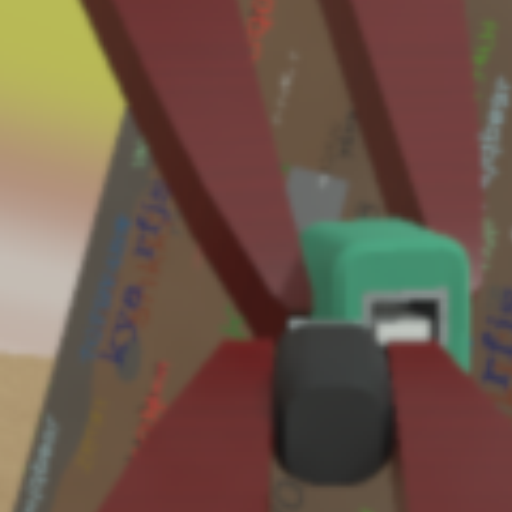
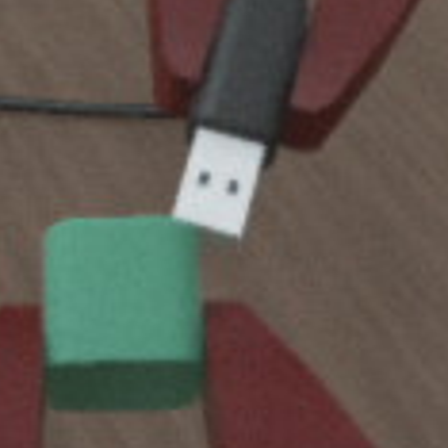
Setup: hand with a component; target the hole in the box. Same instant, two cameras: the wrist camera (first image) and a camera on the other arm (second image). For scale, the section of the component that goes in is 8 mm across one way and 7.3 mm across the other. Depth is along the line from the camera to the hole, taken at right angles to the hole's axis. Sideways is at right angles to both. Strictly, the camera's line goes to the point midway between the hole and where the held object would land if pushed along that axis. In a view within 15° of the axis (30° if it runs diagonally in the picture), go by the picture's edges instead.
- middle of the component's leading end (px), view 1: (326, 353)
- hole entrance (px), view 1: (405, 333)
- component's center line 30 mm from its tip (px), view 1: (332, 421)
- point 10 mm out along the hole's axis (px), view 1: (440, 353)
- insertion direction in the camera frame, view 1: [-0.33, 0.02, 0.94]
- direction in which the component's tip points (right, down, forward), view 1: [-0.02, 0.05, 1.00]
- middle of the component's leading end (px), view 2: (203, 238)
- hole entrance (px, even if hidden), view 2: (118, 247)
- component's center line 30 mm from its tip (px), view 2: (264, 22)
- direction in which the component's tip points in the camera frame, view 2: [-0.29, 0.83, -0.47]
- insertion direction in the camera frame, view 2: [0.03, 0.86, -0.51]
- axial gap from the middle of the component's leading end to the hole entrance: 1.4 mm
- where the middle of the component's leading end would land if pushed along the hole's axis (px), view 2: (204, 249)
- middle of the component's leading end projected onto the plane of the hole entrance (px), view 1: (322, 350)
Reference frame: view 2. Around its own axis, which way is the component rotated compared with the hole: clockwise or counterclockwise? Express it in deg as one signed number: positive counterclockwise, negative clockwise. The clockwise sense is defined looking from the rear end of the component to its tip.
0
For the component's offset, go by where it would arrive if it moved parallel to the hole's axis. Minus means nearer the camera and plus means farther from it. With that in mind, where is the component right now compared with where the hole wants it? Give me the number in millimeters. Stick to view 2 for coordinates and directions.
+1.7 mm
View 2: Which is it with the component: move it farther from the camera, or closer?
Move it closer to the camera, 1.7 mm.
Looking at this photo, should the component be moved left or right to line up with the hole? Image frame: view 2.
It should be moved left.
